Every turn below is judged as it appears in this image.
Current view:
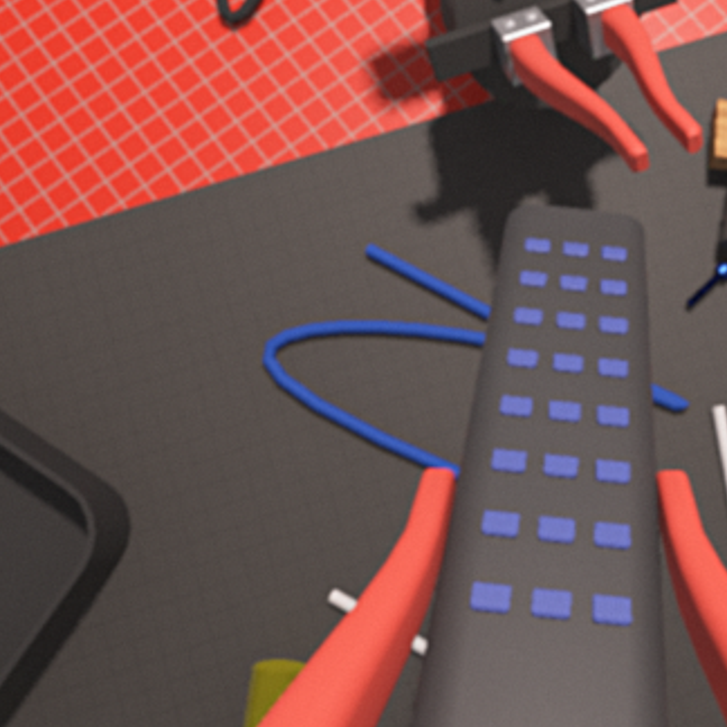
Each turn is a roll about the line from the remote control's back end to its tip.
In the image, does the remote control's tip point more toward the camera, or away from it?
Away
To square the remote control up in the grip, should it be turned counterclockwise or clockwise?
Counterclockwise
